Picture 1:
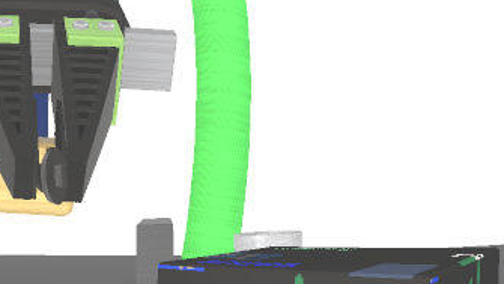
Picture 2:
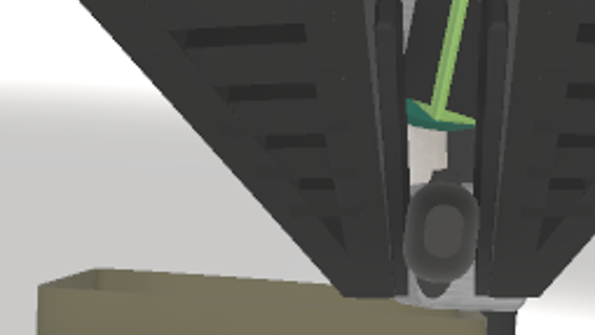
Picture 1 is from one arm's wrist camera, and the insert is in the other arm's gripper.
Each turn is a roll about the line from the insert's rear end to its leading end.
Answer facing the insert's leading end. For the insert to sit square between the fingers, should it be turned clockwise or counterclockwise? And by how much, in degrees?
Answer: clockwise, 7°

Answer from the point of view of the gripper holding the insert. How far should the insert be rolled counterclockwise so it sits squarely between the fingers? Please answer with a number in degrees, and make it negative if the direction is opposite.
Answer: 7
